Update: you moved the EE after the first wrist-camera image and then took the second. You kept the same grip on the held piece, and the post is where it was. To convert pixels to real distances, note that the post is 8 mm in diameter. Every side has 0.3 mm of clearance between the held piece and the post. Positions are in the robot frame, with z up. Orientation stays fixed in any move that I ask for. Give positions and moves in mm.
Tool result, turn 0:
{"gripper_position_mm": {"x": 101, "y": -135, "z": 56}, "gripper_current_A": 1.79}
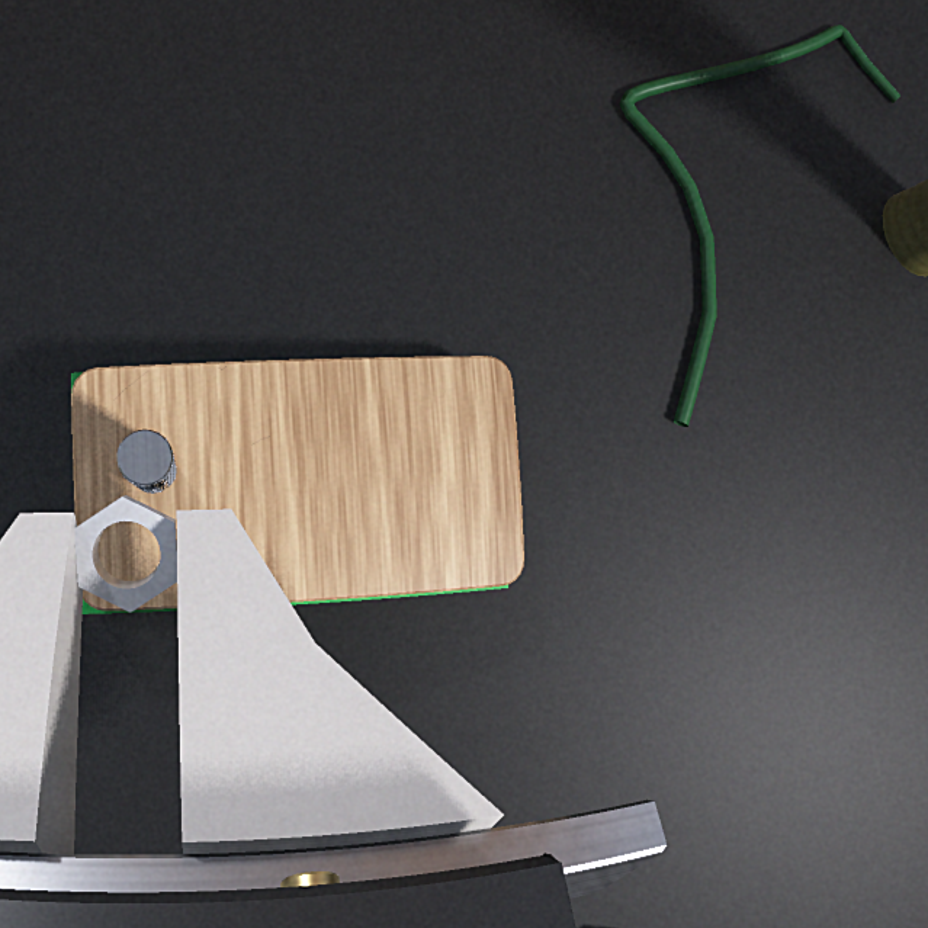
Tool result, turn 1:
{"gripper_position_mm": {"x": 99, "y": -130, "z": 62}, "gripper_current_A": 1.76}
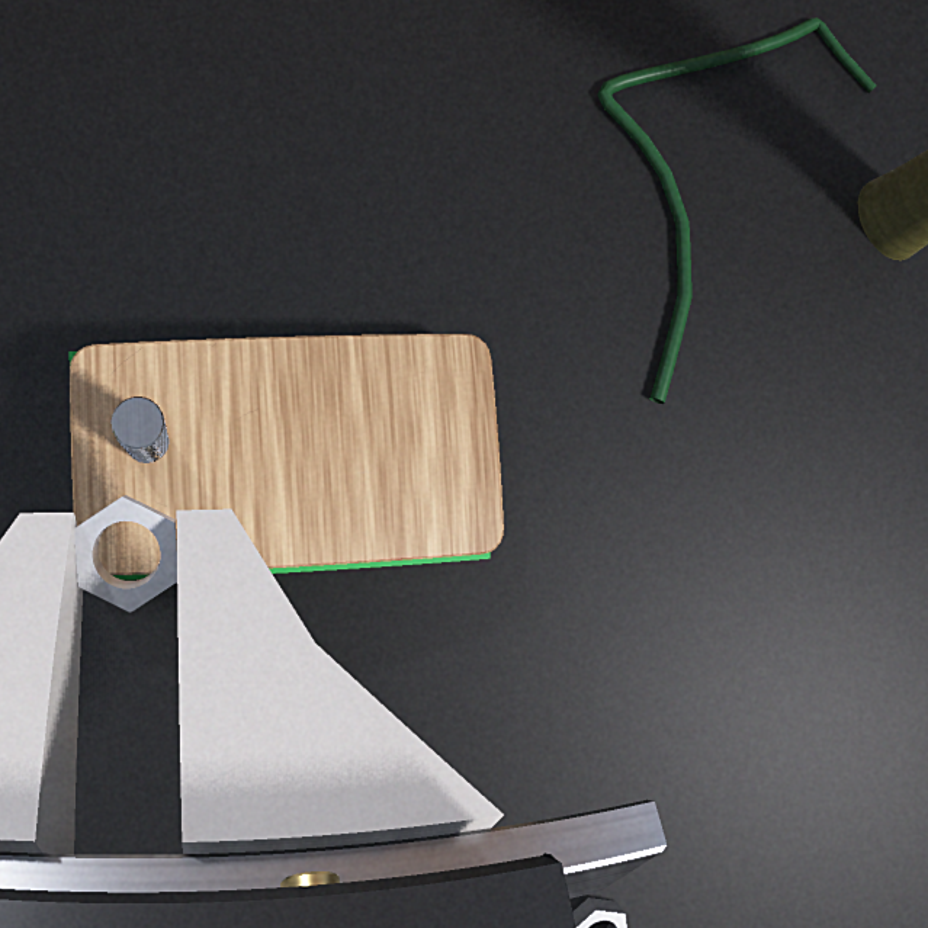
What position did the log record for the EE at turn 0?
{"x": 101, "y": -135, "z": 56}
